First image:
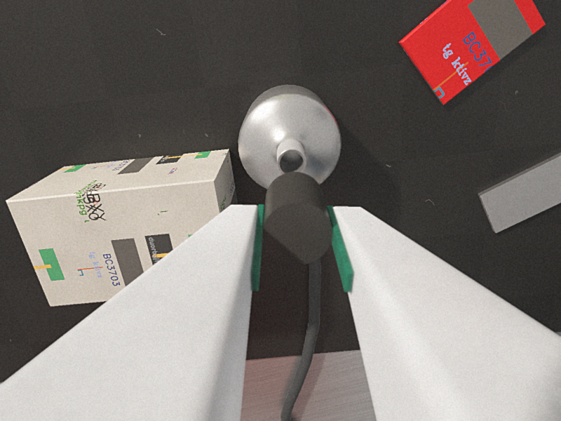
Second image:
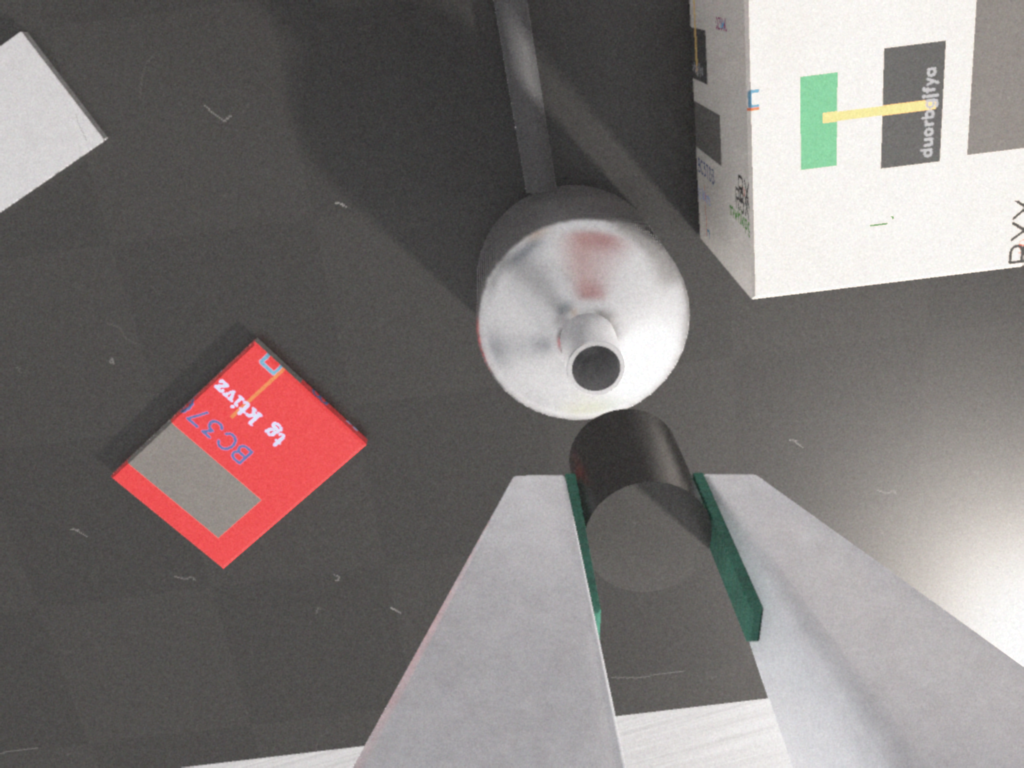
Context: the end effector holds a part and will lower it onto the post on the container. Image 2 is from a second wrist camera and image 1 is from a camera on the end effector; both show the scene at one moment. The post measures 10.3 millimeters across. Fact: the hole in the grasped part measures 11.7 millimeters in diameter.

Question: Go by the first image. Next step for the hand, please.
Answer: It's lined up and straight, so guide it straight on.
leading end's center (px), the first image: [294, 198]
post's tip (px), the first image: [291, 163]
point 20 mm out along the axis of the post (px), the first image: [293, 182]
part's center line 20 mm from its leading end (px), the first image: [297, 232]
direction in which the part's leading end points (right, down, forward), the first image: [0.00, -0.40, 0.92]
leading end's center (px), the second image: [623, 457]
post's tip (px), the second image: [596, 368]
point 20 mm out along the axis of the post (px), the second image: [610, 416]
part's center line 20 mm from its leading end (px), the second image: [646, 532]
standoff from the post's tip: 33.4 mm
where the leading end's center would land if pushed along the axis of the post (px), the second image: [597, 369]
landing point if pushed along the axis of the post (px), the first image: [290, 163]
